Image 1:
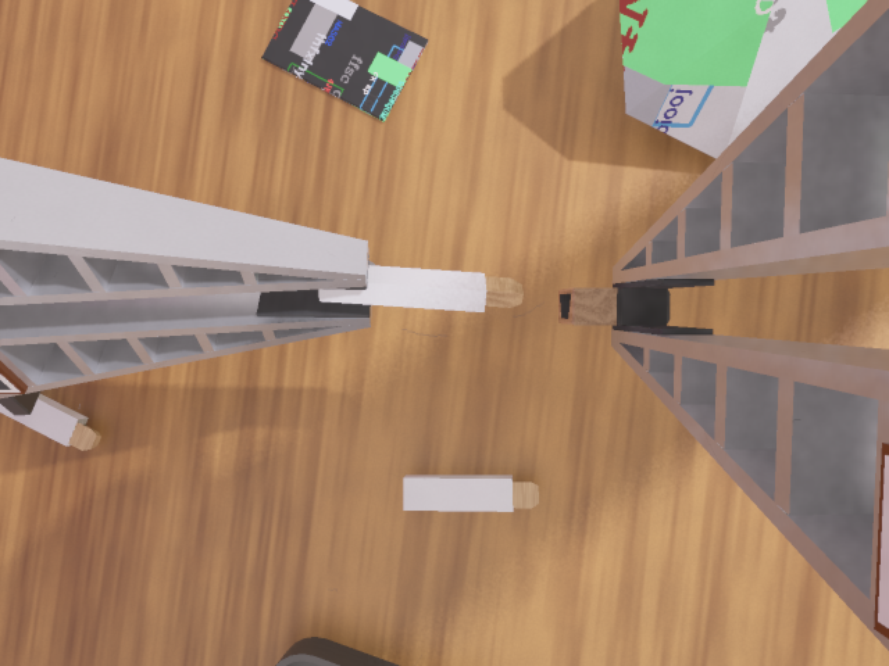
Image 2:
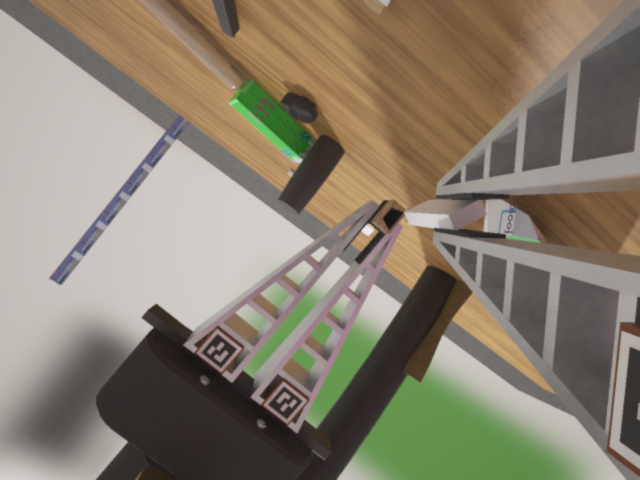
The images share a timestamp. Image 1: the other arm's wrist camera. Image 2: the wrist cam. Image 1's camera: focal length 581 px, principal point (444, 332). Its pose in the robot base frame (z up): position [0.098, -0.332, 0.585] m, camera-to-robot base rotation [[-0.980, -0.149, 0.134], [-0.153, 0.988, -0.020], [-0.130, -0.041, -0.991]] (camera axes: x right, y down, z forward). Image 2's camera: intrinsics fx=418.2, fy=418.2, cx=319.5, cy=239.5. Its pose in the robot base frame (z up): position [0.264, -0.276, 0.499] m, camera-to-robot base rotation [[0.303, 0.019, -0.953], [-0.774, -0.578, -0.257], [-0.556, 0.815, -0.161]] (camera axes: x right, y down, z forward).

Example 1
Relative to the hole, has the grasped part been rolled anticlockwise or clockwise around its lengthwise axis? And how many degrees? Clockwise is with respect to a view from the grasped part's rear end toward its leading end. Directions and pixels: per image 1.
24 deg clockwise
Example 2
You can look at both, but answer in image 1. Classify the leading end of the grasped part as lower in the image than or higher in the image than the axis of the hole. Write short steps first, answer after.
Leading end at (521, 294), hole at (564, 306)
Gap along the axis ≈ 9.7 mm
Pushed straight in, it lands at (559, 295)
Its miss has a component of 11.2 px toward the top of the picture
Scale that way ≈ 3.99 px/mm
Offset = 11.2 / 3.99 = 2.8 mm
Answer: Higher
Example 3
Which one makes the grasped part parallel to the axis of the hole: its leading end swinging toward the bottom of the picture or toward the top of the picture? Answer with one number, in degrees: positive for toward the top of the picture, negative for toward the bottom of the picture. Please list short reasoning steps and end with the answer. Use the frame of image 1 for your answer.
Leading end at (521, 294)
30 mm back along its center line: (404, 286)
If it were straight, that would be at (403, 293)
The difference has a component of 7.1 px toward the top of the picture
At about 3.95 px/mm, that's 7.1 / 3.95 = 1.8 mm
Its rear end leans asin(1.8 / 30) = 3° that way, so its leading end points toward the bottom of the picture
Answer: 3
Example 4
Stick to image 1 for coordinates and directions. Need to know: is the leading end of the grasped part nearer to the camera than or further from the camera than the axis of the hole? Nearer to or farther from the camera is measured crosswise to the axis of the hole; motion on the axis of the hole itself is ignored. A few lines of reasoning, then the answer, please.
Image 1: leading end at (521, 294), hole at (564, 306)
Image 2: leading end at (410, 211), hole at (391, 217)
Let g be the gap along the axis, d the offset away from image 1's camera, and s the offset downward in image 1
s ≈ -2.8 mm
In image 1 it looks 10.9 mm out along the axis: 0.97 g + 0.25 d = 10.9
In image 2 it looks -3.2 mm across the axis (down is positive): -0.82 d - 0.58 s = -3.2
Solving: g = 9.7 mm, d = 5.9 mm
Answer: Further
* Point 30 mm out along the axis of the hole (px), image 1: (443, 305)
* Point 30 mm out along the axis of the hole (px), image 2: (410, 219)
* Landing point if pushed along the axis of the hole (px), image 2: (404, 211)
